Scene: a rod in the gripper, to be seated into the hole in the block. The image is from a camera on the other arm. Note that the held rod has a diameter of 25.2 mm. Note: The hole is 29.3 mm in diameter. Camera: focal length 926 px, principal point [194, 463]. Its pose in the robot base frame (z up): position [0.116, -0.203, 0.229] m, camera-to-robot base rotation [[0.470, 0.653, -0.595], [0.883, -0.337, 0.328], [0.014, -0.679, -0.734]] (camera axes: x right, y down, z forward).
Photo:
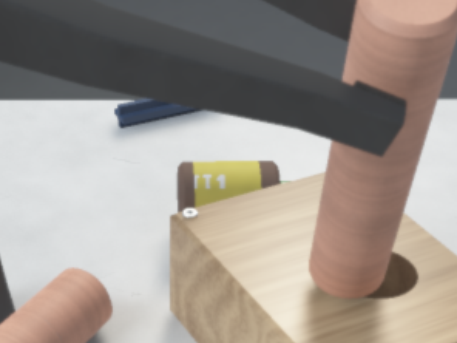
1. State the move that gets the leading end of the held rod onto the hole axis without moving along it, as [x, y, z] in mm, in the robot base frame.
[0.4, 12.0, 0.0]

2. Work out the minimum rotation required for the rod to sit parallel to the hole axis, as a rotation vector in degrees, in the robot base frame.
[-7, -13, 0]

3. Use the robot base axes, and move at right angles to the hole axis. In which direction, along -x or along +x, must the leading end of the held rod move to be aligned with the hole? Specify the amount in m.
+x, 0.0004 m

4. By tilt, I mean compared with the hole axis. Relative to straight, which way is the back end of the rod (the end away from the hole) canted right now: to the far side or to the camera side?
Camera side

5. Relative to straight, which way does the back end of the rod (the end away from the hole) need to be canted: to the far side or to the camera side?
Far side

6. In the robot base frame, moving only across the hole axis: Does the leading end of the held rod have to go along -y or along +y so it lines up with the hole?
+y

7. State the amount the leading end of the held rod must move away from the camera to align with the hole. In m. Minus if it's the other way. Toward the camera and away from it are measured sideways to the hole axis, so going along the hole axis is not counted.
0.0075

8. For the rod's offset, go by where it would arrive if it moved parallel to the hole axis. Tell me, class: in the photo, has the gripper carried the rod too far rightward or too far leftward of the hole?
It has carried it too far leftward.

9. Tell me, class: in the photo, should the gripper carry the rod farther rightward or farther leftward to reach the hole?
It should carry it farther rightward.

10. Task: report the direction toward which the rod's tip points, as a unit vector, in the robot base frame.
[-0.23, 0.12, -0.96]

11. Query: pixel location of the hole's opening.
[374, 272]

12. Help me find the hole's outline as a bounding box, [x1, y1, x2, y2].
[331, 247, 418, 298]

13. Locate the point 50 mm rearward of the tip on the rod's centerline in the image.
[373, 157]

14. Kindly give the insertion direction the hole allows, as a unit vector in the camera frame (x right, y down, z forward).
[-0.01, 0.68, 0.73]

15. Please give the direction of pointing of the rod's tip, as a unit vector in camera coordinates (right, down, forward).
[-0.01, 0.46, 0.89]

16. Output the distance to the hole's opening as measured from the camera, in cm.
32.5 cm

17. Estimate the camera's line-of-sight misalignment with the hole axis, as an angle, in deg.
55.3°

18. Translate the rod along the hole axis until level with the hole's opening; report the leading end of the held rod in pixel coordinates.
[344, 281]
